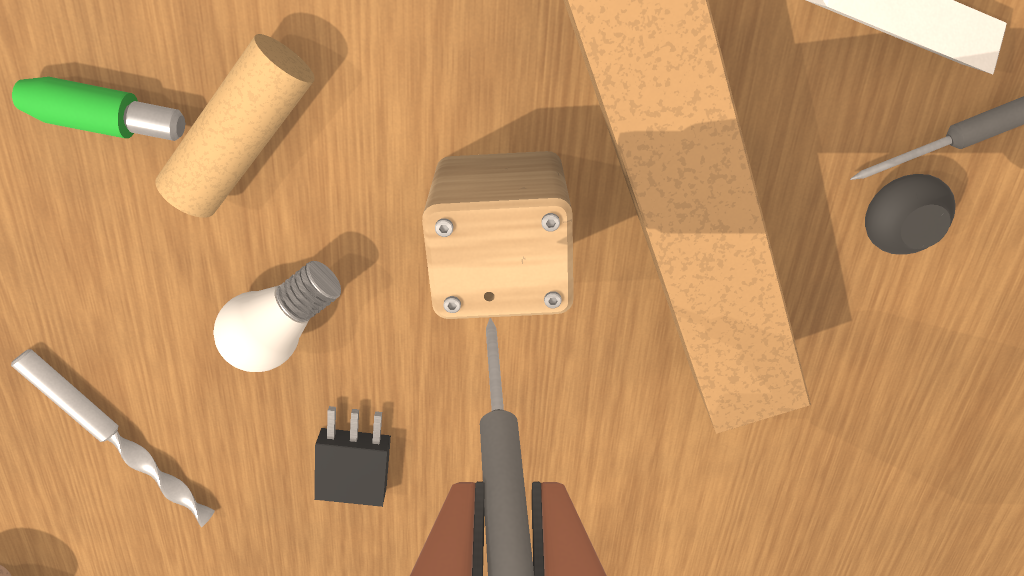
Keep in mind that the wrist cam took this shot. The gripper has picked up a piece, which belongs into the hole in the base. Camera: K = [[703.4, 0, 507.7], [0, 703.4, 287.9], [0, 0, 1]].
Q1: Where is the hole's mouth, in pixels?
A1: (489, 296)

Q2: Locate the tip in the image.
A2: (490, 318)

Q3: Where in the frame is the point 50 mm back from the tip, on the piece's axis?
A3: (506, 514)

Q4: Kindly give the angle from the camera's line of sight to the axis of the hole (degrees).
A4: 28.7 degrees

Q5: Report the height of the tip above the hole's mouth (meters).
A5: 0.023 m

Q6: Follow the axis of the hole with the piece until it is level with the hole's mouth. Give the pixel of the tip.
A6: (492, 272)

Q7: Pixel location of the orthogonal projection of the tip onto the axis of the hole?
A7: (486, 344)

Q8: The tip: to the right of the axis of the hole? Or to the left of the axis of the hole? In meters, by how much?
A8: Right, 0.001 m

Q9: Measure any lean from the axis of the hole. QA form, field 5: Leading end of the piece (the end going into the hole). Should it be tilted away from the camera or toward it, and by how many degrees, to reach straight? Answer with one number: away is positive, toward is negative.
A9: 11.7°

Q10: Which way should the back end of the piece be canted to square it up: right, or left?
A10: It should be canted left.

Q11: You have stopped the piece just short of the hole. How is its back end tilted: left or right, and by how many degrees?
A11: Right, 4.9°

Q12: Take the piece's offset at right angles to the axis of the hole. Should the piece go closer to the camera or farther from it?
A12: Farther

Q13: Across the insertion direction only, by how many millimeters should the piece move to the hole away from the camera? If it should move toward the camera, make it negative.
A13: +7 mm
